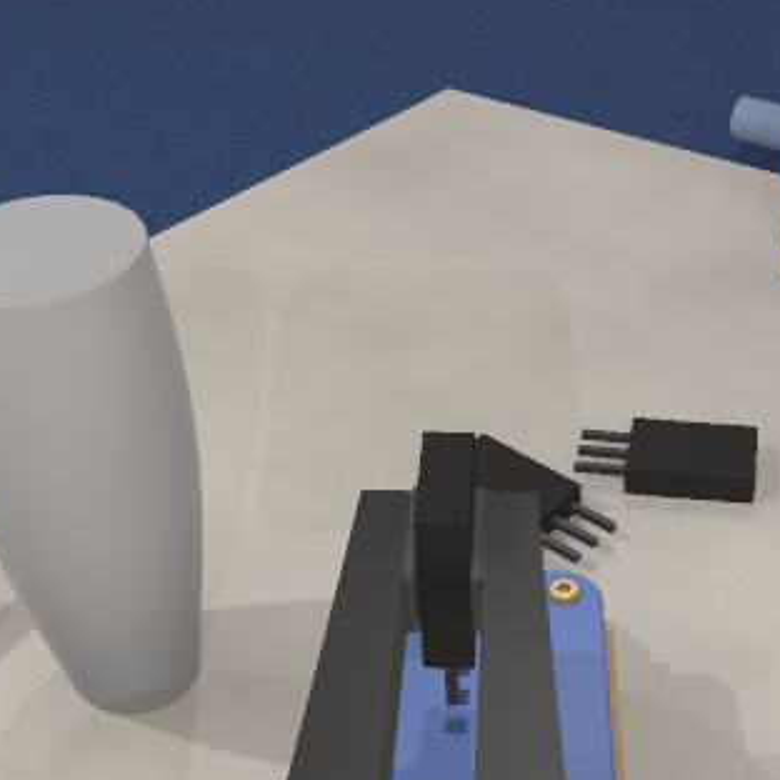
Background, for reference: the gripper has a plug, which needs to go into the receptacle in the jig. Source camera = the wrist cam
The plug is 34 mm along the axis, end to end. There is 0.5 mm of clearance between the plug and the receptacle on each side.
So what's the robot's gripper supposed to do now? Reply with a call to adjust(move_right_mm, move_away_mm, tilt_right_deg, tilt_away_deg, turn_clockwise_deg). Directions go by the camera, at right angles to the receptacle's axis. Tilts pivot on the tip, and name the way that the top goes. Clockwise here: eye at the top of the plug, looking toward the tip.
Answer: adjust(0.2, -0.4, 0, 0, 0)
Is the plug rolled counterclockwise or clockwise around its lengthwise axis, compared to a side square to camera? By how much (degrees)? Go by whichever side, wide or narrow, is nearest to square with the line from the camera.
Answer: 4.7 degrees clockwise
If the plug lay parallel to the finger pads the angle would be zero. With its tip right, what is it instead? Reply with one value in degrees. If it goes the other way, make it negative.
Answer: -0.1
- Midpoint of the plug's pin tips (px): [455, 671]
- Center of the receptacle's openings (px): [458, 695]
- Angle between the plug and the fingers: 89.8 degrees
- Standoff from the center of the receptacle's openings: 5 mm
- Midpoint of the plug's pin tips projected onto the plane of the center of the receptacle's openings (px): [456, 693]
